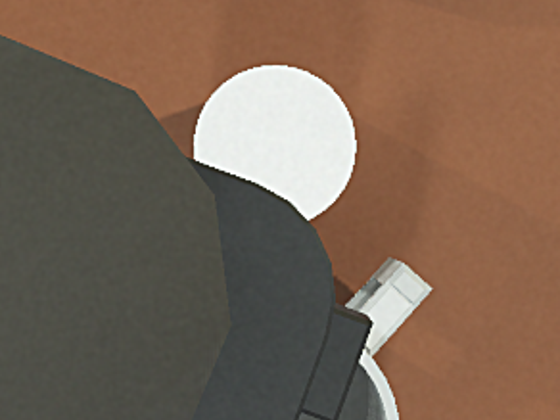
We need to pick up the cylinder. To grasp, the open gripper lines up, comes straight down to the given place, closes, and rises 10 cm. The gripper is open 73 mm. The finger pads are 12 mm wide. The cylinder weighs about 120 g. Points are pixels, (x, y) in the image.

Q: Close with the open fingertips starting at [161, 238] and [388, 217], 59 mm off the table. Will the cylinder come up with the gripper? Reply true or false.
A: false
